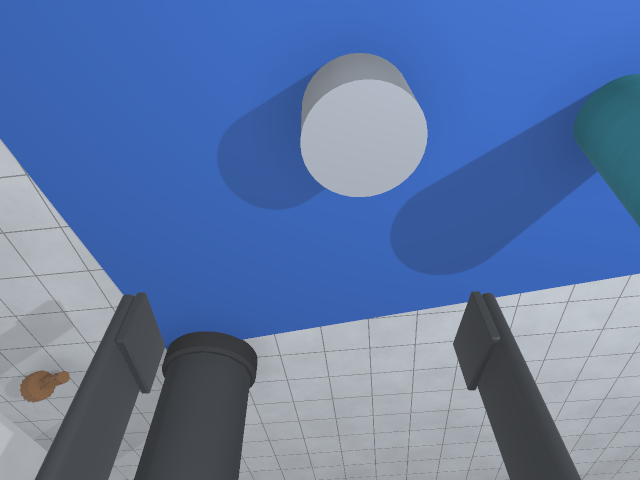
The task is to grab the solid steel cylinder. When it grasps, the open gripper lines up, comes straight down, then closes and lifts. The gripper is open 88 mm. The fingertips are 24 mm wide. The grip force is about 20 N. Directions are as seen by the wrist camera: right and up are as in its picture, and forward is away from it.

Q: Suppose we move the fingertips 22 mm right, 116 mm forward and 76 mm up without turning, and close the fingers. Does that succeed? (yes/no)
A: yes
